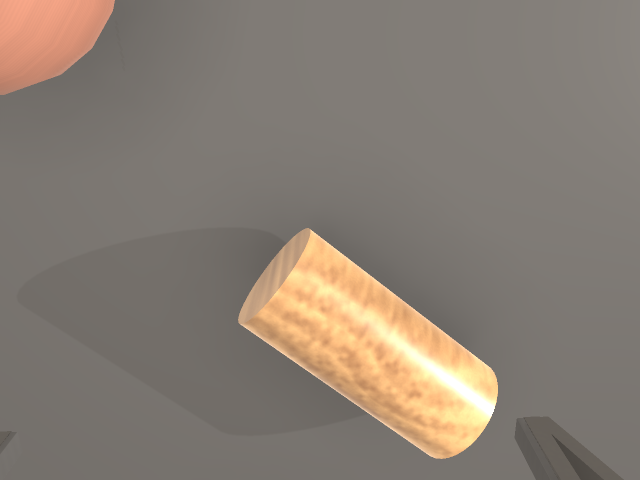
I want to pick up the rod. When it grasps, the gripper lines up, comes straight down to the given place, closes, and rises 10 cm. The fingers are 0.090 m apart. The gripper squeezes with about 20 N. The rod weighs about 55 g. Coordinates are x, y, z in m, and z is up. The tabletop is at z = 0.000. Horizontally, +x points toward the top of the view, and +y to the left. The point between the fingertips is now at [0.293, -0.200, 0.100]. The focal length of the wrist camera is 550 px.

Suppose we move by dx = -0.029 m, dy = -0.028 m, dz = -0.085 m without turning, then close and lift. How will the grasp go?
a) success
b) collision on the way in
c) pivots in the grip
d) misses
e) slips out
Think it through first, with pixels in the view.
Open fingertips: [240, 341] and [500, 334]
Their height above the table: 0.014 m
Way in: clear.
The fingers overlap it by 0.023 m from their tips.
Width at the pads: 0.061 m
Once gripped, the pads press on it about 25° from head-on.
Weight: about 55 g
Center of mass: [369, 344], 0.001 m horizontally from the middle of where it's gripped
The pads can hold that.
Answer: a

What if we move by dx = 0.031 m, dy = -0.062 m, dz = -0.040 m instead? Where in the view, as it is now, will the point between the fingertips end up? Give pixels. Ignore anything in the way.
[544, 207]

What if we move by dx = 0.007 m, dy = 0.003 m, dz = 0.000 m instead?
[248, 401]

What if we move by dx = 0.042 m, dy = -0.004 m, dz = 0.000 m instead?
[283, 215]

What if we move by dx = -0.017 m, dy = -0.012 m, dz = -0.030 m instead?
[327, 410]

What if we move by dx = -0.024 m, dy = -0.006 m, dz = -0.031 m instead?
[306, 430]

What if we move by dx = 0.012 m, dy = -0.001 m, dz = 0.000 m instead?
[271, 375]
